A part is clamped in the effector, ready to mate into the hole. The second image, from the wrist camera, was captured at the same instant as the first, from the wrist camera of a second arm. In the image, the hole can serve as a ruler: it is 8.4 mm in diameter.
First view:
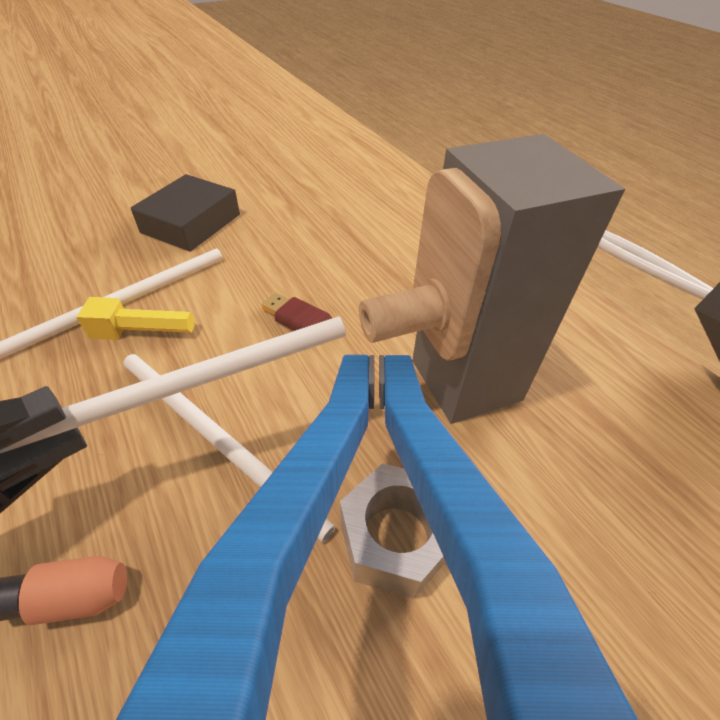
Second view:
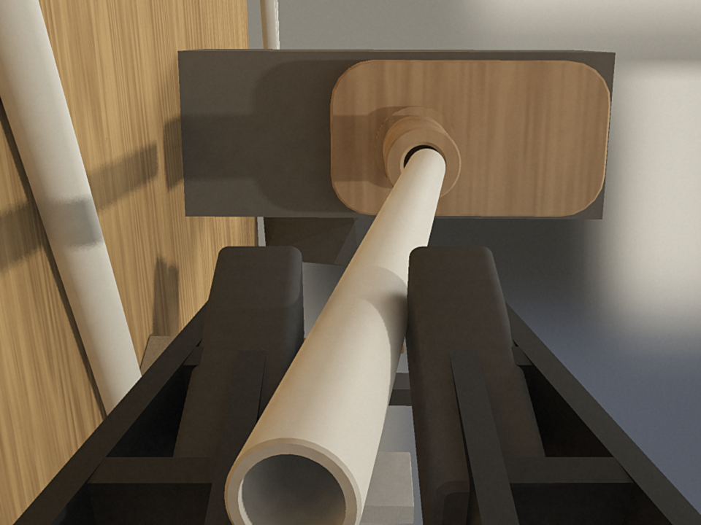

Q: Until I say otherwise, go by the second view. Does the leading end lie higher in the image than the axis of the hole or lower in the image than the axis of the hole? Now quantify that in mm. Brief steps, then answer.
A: Leading end at (426, 167), hole at (423, 164)
Gap along the axis ≈ 9.1 mm
Pushed straight in, it lands at (423, 161)
Its miss has a component of 3.5 px up in the image
Scale that way ≈ 4.65 px/mm
Offset = 3.5 / 4.65 = 0.8 mm
So: 0.8 mm higher

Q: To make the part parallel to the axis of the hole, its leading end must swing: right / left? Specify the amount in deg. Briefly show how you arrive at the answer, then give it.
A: Leading end at (426, 167)
50 mm back along its center line: (407, 213)
If it were straight, that would be at (449, 217)
The difference has a component of 41.1 px left
At about 6.78 px/mm, that's 41.1 / 6.78 = 6.1 mm
Its rear end leans asin(6.1 / 50) = 7° that way, so its leading end points right
So: 7° left

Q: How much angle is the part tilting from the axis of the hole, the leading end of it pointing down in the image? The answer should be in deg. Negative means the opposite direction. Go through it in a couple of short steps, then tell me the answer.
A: Leading end at (426, 167)
50 mm back along its center line: (407, 213)
If it were straight, that would be at (449, 217)
The difference has a component of 2.7 px up in the image
At about 6.63 px/mm, that's 2.7 / 6.63 = 0.4 mm
Its rear end leans asin(0.4 / 50) = 0° that way
So: 0
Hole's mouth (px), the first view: (366, 322)
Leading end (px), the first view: (342, 326)
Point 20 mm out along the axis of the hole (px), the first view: (314, 334)
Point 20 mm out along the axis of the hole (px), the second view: (429, 179)
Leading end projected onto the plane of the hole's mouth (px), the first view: (365, 320)

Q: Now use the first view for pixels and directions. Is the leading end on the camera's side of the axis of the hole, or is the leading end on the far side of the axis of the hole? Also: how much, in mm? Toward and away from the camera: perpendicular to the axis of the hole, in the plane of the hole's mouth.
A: 0.5 mm to the far side

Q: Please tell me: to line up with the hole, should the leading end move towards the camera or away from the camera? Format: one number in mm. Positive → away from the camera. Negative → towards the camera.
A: -0.5
